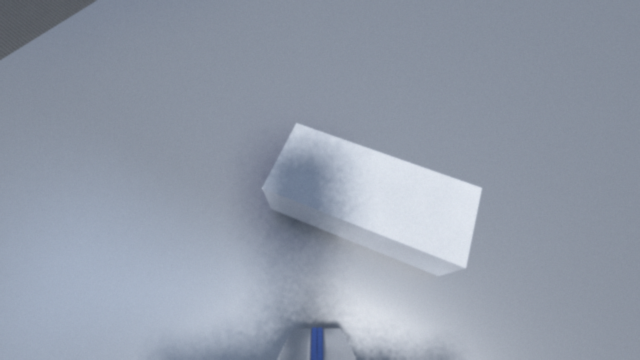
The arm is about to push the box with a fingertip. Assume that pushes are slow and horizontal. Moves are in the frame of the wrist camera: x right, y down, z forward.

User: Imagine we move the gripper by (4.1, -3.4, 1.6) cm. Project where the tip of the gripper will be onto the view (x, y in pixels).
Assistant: (411, 236)

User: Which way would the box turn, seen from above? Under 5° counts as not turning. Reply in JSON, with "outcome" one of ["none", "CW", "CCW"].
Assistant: {"outcome": "CCW"}

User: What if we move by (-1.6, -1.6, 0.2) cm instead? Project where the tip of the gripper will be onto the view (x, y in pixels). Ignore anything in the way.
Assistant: (275, 290)
